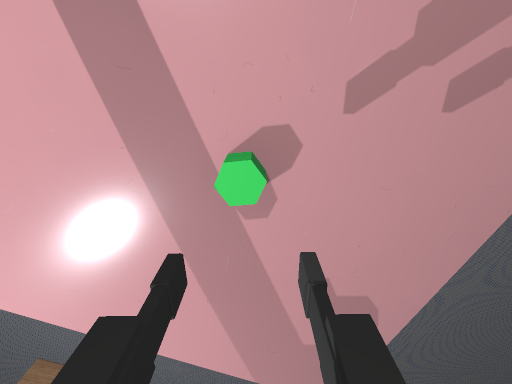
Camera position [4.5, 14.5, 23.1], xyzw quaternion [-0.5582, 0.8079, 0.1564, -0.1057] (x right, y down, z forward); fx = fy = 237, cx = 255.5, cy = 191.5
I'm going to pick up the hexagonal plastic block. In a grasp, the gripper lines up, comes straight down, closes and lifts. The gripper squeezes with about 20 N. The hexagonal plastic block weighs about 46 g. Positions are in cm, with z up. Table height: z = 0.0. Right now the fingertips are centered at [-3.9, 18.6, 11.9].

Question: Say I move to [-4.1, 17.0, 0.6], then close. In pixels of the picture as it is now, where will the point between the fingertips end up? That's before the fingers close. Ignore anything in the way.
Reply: [264, 191]

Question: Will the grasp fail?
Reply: Yes
